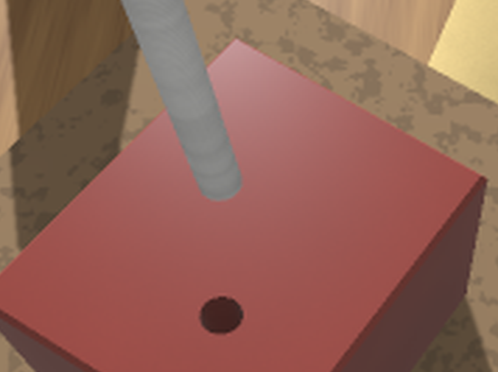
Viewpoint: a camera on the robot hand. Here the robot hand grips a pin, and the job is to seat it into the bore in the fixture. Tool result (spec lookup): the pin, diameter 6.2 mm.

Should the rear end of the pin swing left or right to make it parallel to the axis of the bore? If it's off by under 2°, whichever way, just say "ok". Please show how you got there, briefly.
Tip at [220, 182]
20 mm back along its center line: [178, 70]
If it were straight, that would be at [189, 68]
The difference has a component of 11.0 px left
At about 8.67 px/mm, that's 11.0 / 8.67 = 1.3 mm
Its rear end leans asin(1.3 / 20) = 4° that way, so its tip points right
=> right

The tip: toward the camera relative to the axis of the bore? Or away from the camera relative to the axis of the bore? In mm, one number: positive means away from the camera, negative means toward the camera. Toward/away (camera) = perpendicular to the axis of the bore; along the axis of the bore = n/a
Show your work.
Tip at [220, 182], bore at [221, 315]
Gap along the axis ≈ 13.2 mm
Pushed straight in, it lands at [235, 238]
Its miss has a component of 71.0 px away from the camera
Scale that way ≈ 5.64 px/mm
Offset = 71.0 / 5.64 = 12.6 mm
=> 12.6

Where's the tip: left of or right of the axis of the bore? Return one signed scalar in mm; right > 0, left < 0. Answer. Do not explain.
5.4

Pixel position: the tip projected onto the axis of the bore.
[203, 265]
